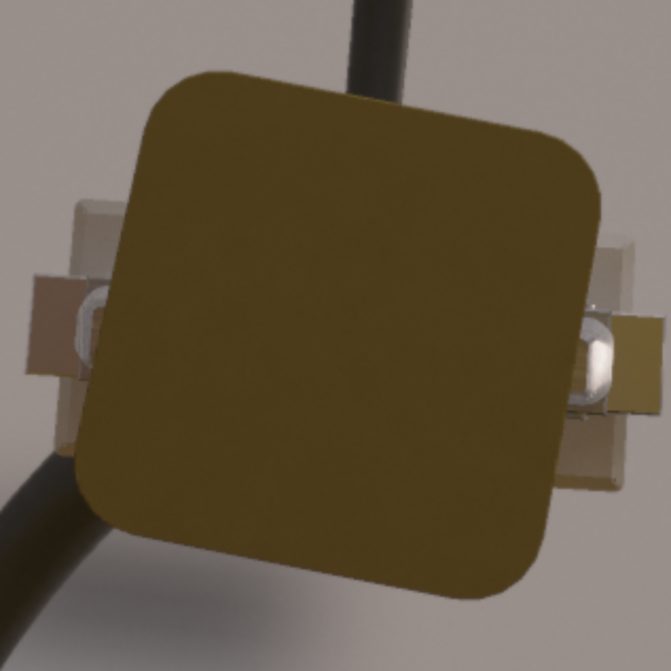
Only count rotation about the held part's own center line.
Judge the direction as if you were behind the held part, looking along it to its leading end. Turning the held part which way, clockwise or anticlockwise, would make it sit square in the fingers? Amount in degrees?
7 degrees clockwise
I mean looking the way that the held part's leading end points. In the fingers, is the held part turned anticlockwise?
yes
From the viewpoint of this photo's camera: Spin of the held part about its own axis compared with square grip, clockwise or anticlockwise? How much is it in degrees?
7 degrees clockwise
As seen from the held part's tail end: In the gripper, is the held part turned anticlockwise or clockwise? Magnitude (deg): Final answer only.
7 degrees anticlockwise
